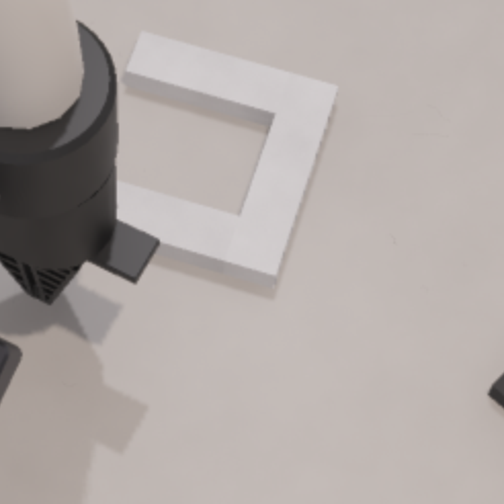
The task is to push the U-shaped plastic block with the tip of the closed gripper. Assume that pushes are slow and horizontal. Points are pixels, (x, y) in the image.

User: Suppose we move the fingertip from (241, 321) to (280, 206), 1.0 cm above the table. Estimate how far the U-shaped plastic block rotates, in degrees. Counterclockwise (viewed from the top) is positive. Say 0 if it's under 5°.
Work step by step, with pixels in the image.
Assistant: In the image, it goes mostly up.
The center of mass is at (223, 161).
The push's line passes right of the center of mass.
Pushing up, right of the center of mass, turns it counterclockwise.
Answer: 18
